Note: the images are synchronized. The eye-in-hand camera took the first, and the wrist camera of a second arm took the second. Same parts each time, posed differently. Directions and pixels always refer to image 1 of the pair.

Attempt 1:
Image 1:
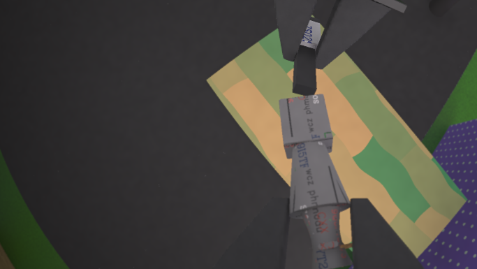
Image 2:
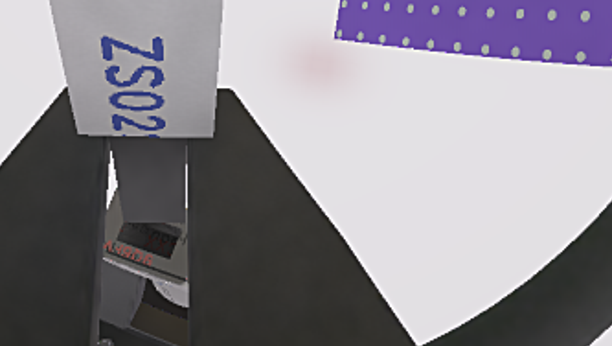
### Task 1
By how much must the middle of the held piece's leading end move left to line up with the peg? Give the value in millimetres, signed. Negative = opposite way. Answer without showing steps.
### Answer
-1.4
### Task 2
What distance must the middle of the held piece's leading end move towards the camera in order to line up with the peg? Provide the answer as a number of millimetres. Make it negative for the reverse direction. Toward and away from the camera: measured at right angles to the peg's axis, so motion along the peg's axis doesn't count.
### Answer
-1.3
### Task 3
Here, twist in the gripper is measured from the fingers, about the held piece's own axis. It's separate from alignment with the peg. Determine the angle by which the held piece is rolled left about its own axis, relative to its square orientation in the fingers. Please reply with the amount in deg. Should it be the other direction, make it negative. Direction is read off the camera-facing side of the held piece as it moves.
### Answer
-2
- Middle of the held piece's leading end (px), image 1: (301, 105)

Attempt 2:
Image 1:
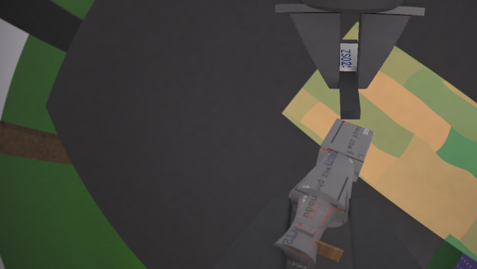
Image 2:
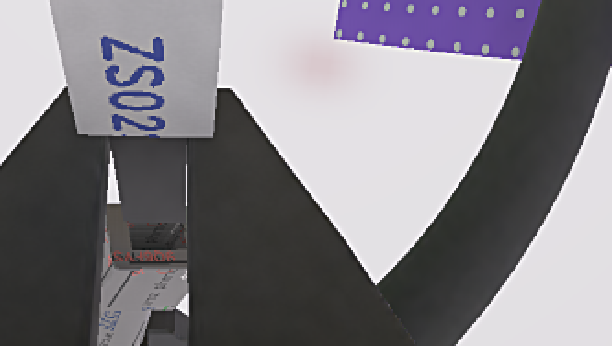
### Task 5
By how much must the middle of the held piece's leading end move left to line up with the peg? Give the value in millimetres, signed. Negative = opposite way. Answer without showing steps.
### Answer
0.0
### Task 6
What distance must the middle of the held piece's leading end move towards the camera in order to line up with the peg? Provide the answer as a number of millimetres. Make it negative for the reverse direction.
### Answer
0.2
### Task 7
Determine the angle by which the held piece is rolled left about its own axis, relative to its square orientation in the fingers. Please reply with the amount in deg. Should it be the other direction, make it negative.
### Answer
-12
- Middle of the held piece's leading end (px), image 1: (352, 136)

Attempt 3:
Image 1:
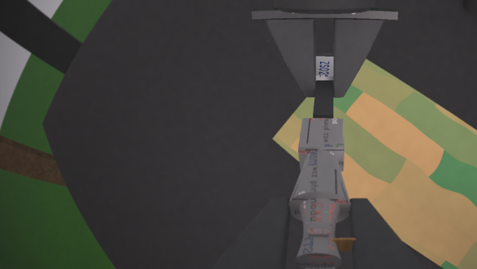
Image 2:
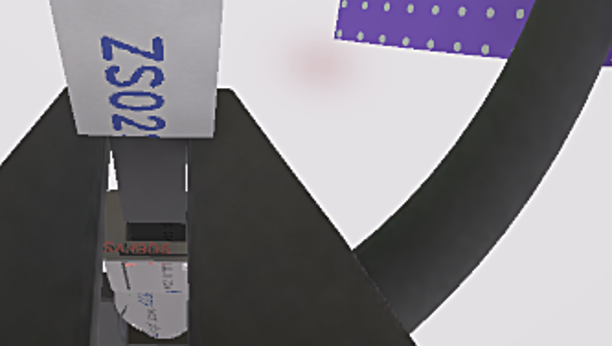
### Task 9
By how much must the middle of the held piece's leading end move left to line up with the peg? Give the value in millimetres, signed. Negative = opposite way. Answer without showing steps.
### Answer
0.0
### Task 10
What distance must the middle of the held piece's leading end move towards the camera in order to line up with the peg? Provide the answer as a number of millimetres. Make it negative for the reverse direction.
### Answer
0.0
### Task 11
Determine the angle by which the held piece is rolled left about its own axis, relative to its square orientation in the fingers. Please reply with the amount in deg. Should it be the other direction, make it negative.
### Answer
0
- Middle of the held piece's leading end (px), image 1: (322, 130)
